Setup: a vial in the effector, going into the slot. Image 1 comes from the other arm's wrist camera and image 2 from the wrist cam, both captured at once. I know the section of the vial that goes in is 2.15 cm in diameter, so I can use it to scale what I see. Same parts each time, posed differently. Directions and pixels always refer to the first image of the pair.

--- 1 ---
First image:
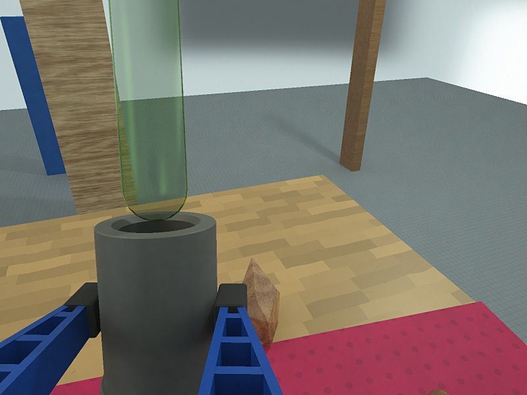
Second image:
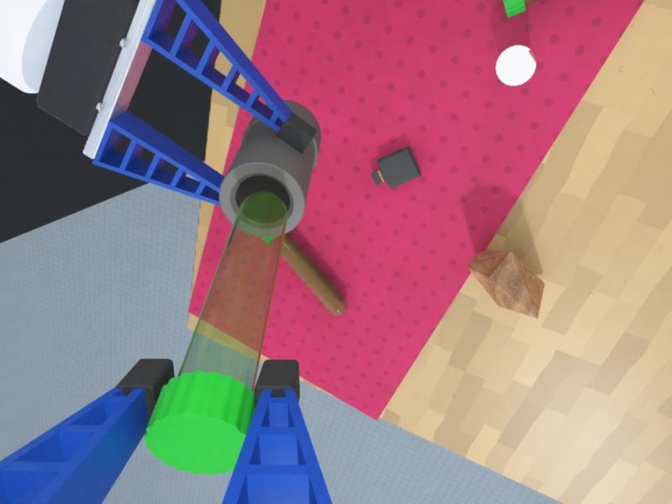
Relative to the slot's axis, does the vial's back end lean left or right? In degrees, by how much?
left, 1°

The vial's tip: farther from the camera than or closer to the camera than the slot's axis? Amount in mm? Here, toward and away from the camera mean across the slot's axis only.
farther, 2.3 mm

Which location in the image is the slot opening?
(157, 222)

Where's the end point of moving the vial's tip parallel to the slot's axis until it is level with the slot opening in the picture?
(157, 220)

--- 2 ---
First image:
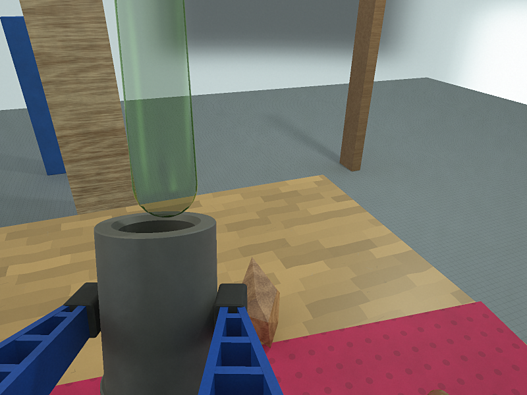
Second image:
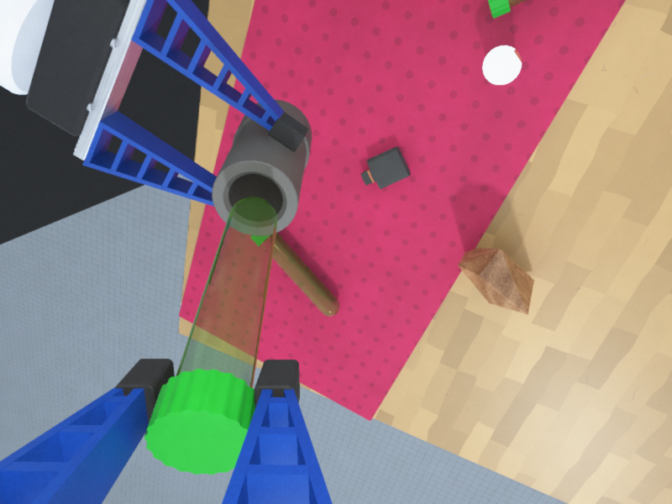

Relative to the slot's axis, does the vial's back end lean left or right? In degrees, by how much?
left, 2°

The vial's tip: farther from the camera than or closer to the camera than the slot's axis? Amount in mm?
farther, 1.4 mm

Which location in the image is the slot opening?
(157, 222)

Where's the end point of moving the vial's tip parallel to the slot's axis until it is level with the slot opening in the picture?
(168, 220)

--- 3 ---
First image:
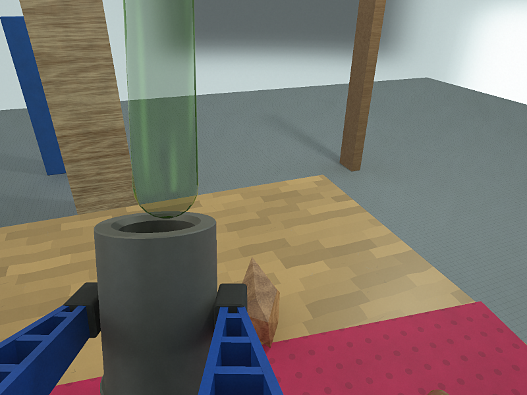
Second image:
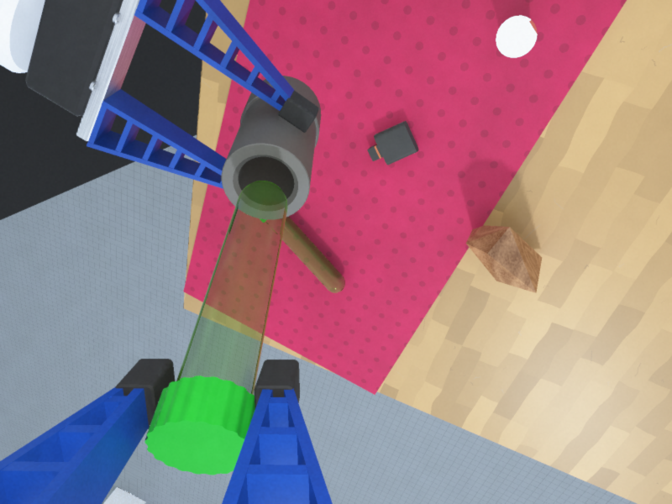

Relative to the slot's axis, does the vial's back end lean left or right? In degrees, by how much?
0°

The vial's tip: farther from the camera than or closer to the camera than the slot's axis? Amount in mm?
farther, 1.1 mm

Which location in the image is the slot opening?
(157, 222)

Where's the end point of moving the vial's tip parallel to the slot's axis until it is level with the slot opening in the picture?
(167, 221)
